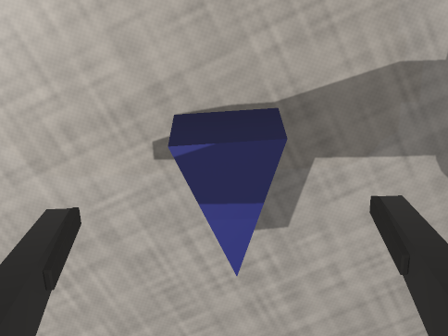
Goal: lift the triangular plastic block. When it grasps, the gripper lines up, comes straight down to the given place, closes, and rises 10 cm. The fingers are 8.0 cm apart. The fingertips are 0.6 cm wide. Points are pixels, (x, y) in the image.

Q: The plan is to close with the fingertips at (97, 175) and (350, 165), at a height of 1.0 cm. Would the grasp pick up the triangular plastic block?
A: Yes
